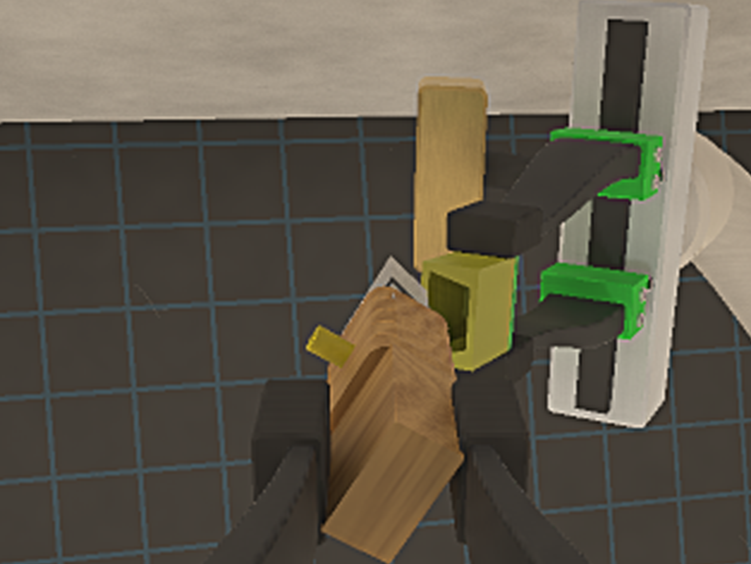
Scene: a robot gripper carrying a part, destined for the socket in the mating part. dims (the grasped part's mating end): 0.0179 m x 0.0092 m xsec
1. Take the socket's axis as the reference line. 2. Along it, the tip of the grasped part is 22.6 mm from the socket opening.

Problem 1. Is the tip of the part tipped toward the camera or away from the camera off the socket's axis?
Away
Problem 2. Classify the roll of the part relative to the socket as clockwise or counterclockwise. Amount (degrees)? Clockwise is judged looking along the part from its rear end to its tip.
Clockwise, 30°
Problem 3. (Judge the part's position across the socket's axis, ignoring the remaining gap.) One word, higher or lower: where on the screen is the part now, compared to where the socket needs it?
higher
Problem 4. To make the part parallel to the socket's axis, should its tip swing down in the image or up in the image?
Down
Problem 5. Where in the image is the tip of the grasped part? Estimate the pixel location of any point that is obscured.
[387, 305]
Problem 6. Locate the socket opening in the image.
[447, 316]
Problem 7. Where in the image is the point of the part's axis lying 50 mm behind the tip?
[390, 423]
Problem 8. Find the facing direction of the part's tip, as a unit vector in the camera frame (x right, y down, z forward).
[-0.10, -0.41, 0.91]
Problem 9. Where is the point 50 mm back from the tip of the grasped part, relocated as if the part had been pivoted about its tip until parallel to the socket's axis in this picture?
[228, 362]
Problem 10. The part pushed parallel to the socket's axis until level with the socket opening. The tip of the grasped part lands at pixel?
[437, 288]
